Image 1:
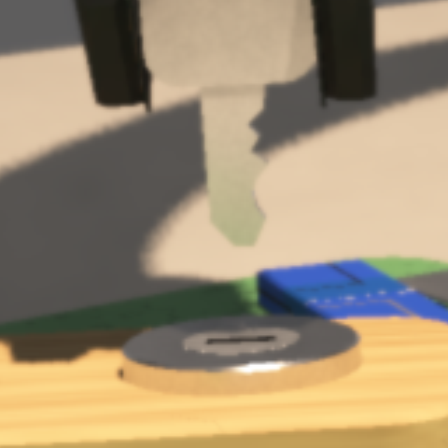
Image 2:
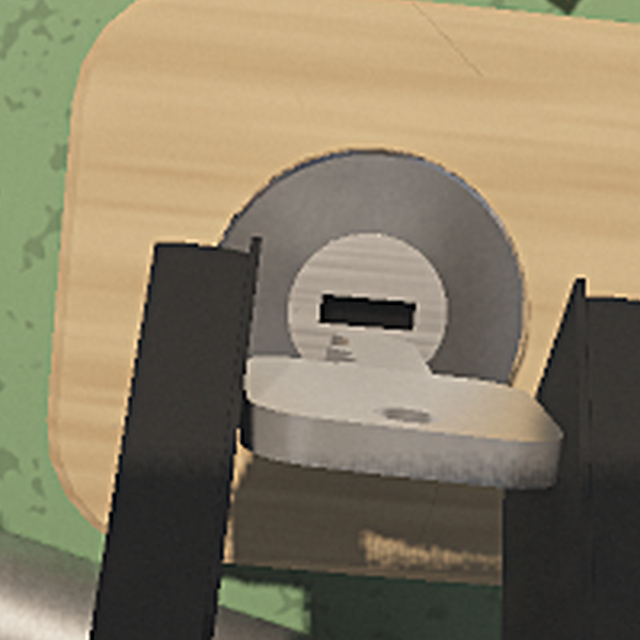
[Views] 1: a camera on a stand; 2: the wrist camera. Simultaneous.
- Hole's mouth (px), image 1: (241, 340)
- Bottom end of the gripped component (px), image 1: (245, 244)
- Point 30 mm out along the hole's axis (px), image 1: (226, 81)
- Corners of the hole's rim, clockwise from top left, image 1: (206, 339), (276, 336), (276, 340), (206, 344)
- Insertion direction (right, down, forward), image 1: [0.02, 0.98, 0.22]
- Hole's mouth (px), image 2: (367, 312)
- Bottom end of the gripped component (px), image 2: (361, 343)
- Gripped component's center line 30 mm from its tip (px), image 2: (396, 424)
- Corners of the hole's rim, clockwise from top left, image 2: (321, 293), (416, 302), (413, 331), (318, 322)
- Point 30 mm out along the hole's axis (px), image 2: (392, 386)
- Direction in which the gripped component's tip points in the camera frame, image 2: [-0.02, -0.10, 0.99]
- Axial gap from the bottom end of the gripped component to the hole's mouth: 11.0 mm
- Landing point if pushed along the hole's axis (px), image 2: (354, 319)
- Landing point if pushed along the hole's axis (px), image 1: (250, 338)
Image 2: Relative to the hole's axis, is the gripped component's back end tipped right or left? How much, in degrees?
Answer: Right, 1°
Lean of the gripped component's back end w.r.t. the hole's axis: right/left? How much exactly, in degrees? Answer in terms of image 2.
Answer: Right, 1°
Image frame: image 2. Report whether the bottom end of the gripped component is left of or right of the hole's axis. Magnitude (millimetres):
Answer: Left, 1.1 mm
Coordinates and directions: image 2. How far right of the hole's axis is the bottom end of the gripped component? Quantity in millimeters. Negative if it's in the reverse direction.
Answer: -1.1
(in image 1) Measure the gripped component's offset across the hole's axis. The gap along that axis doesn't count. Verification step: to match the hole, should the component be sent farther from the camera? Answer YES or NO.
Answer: NO
